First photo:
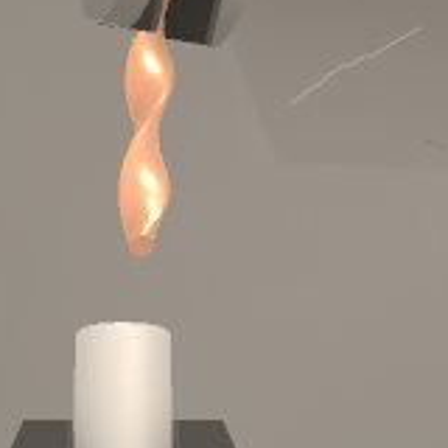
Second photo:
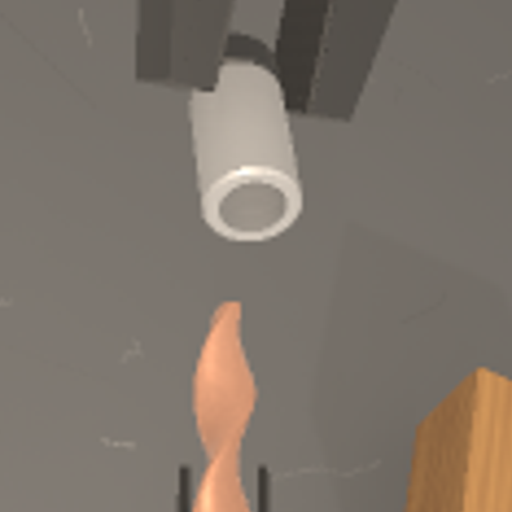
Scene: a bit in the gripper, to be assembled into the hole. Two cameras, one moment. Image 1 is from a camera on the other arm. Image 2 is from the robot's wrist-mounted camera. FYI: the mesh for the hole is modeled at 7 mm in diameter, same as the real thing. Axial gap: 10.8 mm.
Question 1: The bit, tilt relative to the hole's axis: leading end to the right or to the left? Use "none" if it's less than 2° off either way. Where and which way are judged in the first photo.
Left
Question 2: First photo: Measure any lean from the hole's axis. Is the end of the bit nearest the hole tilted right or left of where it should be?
left
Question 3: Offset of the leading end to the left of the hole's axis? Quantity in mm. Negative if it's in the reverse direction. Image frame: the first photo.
-2
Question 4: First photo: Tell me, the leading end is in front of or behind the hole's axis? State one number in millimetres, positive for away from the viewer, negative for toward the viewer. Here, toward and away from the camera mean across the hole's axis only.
5
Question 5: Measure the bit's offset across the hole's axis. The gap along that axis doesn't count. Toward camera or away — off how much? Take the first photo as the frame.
5 mm away from the camera.
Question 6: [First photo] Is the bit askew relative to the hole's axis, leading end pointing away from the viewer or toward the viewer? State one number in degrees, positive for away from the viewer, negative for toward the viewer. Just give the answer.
-10.2
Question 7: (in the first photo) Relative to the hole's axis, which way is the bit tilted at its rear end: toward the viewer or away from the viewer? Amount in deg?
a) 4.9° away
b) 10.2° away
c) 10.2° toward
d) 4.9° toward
b
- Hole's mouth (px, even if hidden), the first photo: [123, 331]
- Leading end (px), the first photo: [141, 246]
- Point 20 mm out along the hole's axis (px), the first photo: [123, 153]
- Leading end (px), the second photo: [226, 317]
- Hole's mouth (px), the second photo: [253, 207]
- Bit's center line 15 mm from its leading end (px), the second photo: [224, 451]
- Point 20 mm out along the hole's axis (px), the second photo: [276, 354]
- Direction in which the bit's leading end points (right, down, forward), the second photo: [-0.01, -0.79, 0.62]
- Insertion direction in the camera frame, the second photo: [-0.12, -0.68, 0.72]
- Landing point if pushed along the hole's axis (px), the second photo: [215, 241]
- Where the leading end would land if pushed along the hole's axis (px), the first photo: [141, 340]
